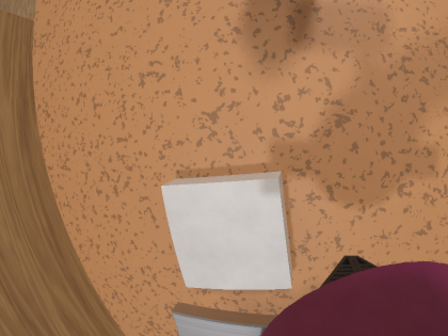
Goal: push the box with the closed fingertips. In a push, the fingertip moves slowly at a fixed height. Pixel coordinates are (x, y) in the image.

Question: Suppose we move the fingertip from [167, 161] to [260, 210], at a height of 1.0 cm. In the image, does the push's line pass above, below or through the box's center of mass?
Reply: Above it

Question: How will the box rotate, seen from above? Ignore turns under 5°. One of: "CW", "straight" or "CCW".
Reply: CW
